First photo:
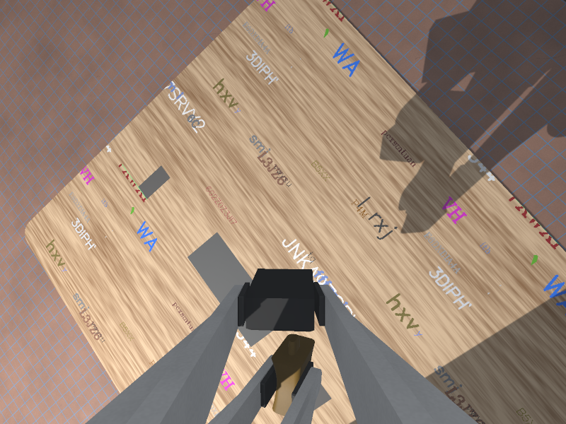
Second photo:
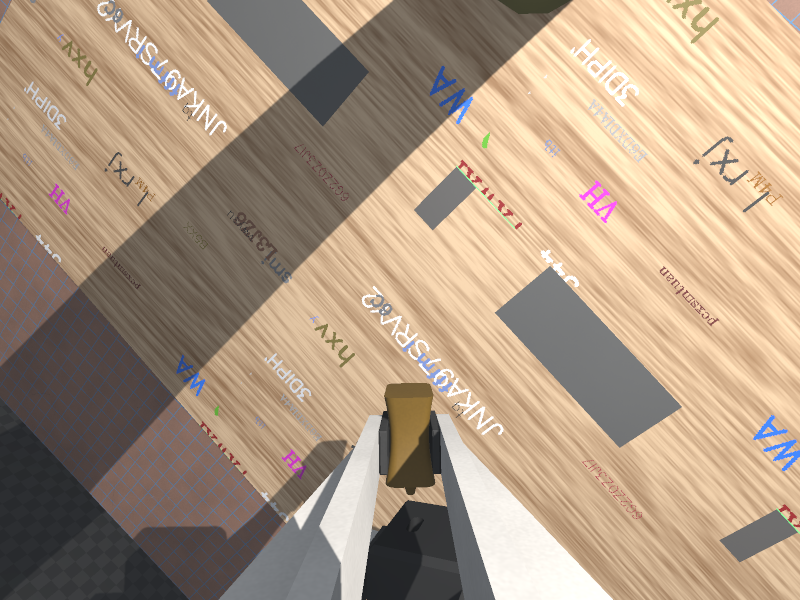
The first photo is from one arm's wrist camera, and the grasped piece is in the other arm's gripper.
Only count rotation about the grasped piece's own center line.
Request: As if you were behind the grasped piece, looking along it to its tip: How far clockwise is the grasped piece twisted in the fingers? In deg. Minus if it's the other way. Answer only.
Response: 0
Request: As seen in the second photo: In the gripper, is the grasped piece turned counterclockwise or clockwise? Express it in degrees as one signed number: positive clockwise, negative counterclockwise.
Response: 0
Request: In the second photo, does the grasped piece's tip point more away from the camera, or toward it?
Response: Away
